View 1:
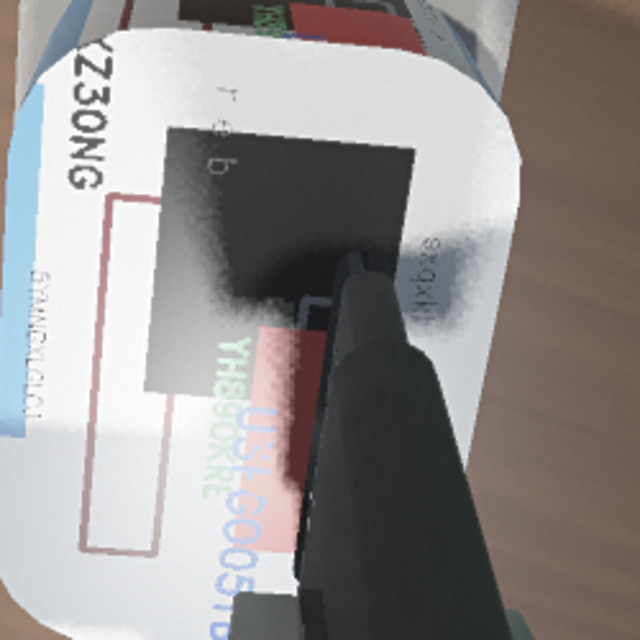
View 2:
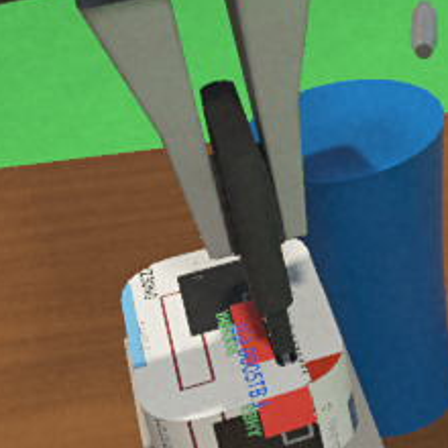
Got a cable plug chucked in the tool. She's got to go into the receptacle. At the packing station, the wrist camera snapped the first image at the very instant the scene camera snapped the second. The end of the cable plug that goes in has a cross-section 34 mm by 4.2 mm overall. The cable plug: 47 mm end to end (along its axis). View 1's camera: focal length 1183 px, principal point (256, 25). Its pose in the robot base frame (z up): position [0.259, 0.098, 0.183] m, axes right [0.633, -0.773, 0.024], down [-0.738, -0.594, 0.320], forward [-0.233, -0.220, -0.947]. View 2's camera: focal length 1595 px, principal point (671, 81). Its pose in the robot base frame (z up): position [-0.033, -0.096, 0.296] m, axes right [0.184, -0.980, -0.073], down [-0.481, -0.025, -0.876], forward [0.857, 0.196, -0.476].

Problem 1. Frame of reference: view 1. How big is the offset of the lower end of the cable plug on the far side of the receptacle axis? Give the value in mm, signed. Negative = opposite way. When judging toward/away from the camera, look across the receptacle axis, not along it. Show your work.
View 1: leading end at (343, 447), receptacle at (339, 427)
View 2: leading end at (271, 309), receptacle at (273, 319)
Let g be the gap along the axis, d the offset away from view 1's camera, and s the offset to the right in view 1
s ≈ 0.1 mm
In view 1 it looks 1.6 mm out along the axis: 0.61 g + 0.79 d = 1.6
In view 2 it looks 2.1 mm out along the axis: 0.82 g - 0.54 d + 0.16 s = 2.1
Solving: g = 2.6 mm, d = 0.0 mm
Final answer: 0.0

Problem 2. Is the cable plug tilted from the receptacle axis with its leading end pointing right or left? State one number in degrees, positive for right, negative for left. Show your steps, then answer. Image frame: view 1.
Leading end at (343, 447)
10 mm back along its center line: (356, 535)
If it were straight, that would be at (355, 535)
The difference has a component of 0.3 px right
At about 13.27 px/mm, that's 0.3 / 13.27 = 0.0 mm
Its back end leans asin(0.0 / 10) = 0° that way
Final answer: 0

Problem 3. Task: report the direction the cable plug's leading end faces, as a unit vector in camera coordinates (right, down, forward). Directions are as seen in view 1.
[-0.03, -0.33, 0.95]

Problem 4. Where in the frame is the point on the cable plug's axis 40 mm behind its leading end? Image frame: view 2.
(233, 145)

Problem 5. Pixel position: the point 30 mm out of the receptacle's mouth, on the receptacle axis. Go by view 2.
(245, 199)

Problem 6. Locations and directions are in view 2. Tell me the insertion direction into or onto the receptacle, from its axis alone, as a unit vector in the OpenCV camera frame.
[0.07, 0.88, 0.48]

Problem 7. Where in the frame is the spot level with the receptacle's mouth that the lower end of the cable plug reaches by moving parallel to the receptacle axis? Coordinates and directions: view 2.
(274, 319)

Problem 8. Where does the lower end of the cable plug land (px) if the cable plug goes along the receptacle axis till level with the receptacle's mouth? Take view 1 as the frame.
(340, 427)
